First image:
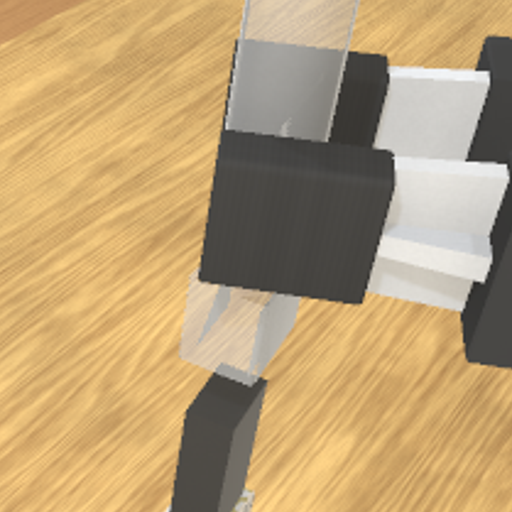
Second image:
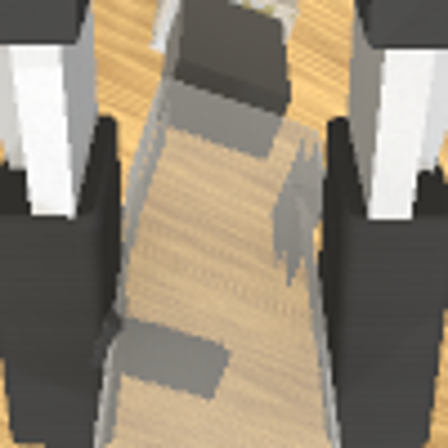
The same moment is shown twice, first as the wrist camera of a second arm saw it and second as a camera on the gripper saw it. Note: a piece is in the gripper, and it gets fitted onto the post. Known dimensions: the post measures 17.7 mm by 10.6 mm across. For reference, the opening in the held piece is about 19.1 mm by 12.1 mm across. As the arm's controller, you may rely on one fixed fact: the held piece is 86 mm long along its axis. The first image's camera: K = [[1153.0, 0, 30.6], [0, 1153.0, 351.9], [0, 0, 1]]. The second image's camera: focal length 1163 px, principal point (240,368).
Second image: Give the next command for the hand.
It's lined up and straight, so push it straight on.
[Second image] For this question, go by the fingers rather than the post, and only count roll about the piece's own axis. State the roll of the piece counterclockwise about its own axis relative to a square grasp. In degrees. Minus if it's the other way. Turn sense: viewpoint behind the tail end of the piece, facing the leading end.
-19
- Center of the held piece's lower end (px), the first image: (237,340)
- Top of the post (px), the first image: (227,395)
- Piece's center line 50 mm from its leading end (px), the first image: (280,116)
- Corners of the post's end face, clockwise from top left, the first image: (221,362), (267,380), (234,430), (185,410)
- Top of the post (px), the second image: (223,110)
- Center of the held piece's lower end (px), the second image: (222,153)
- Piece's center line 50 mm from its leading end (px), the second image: (221,359)
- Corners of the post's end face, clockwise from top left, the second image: (178,58), (292,97), (266,160), (155,123)
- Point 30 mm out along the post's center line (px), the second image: (222,203)
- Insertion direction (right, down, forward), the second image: [-0.01, -0.57, 0.82]
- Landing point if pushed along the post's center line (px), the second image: (223,111)
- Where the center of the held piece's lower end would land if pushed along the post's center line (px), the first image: (226,395)
